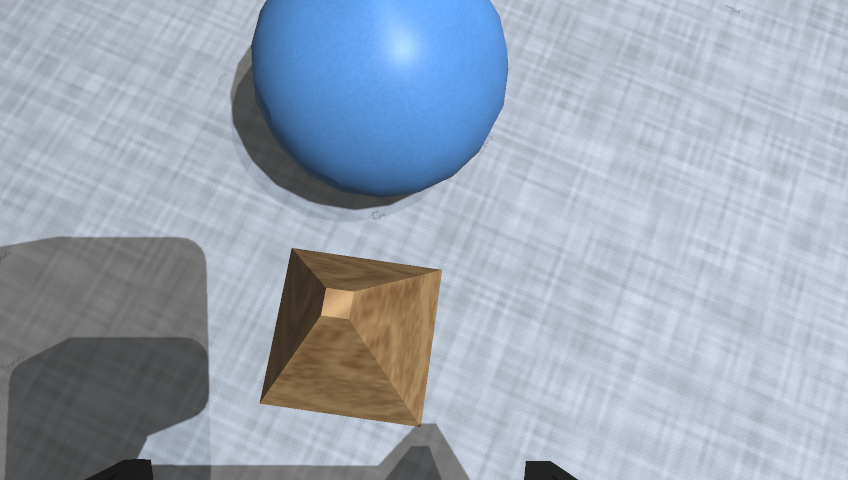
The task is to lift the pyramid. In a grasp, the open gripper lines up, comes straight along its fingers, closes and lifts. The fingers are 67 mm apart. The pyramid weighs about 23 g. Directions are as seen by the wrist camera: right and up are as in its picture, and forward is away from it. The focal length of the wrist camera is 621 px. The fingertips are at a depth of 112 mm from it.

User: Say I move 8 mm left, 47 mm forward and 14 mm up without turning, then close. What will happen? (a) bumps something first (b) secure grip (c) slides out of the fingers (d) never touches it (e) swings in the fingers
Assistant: b

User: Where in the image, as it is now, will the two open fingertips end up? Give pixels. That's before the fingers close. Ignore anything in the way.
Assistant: [201, 346] and [463, 349]
